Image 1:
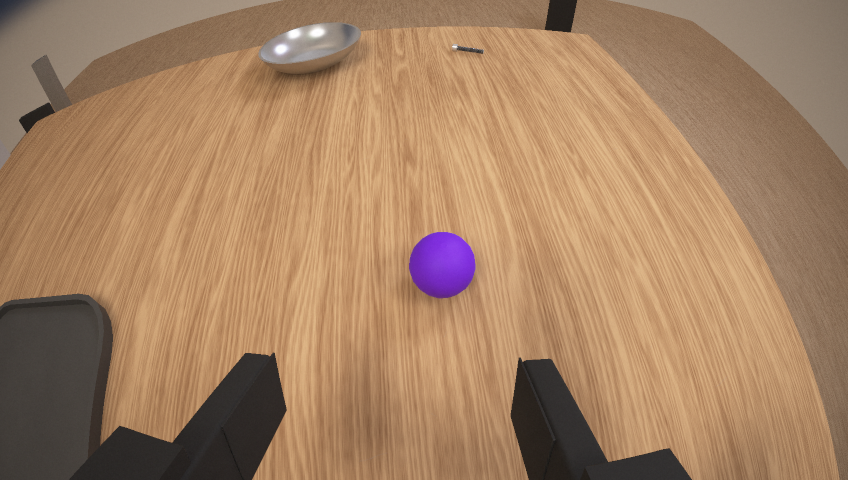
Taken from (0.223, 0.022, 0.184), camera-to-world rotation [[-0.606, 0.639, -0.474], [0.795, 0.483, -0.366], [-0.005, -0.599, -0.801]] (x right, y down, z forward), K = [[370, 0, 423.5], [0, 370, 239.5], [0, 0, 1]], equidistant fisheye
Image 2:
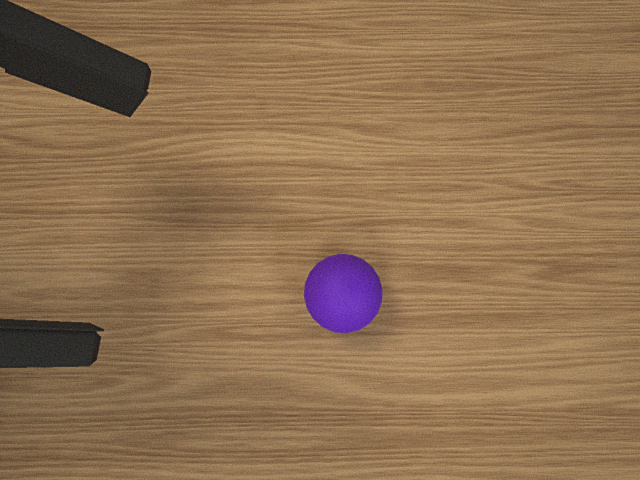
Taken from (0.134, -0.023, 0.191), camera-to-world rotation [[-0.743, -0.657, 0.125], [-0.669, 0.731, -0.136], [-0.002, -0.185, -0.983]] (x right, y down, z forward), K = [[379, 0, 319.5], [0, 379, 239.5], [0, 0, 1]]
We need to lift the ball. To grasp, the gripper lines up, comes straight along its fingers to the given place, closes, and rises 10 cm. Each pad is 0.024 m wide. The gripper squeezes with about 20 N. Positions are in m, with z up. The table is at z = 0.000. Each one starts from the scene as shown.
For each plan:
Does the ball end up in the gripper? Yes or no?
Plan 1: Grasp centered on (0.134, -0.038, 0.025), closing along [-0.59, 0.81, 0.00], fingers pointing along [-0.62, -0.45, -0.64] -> Yes
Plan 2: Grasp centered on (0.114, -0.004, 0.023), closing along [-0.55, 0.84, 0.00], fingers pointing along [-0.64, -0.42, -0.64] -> No
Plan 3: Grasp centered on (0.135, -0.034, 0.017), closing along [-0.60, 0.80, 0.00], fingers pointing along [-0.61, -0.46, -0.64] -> Yes
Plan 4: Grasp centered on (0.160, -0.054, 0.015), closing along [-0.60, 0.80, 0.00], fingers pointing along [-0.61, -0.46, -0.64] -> No
